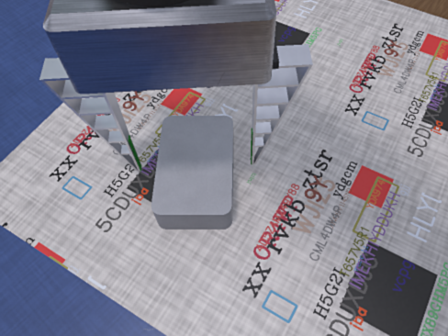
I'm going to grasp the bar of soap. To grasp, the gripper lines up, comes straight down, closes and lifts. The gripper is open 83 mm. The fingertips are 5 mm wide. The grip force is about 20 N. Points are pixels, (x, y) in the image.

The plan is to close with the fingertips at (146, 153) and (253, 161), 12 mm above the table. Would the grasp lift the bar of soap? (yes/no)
yes
